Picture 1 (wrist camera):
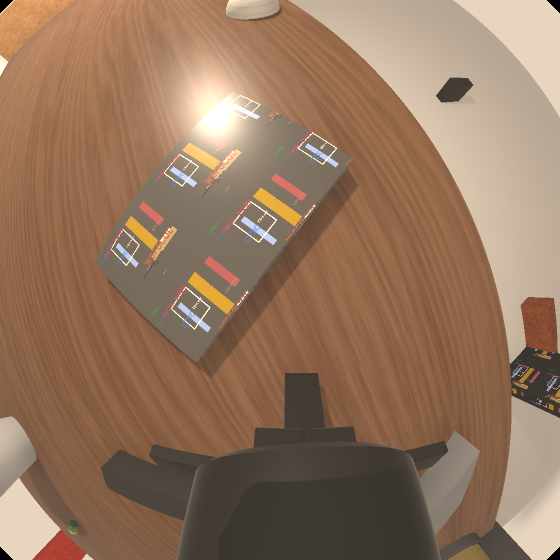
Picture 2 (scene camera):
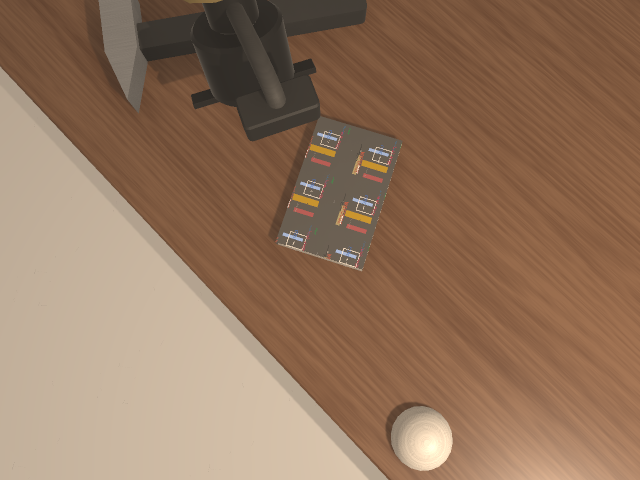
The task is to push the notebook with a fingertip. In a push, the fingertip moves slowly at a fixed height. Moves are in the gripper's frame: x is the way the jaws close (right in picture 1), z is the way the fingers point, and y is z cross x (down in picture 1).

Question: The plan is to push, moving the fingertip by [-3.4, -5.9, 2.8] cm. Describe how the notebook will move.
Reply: It slides along with almost no turn.

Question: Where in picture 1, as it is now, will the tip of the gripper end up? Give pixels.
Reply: [234, 248]

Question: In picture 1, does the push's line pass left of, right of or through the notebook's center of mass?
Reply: Through it
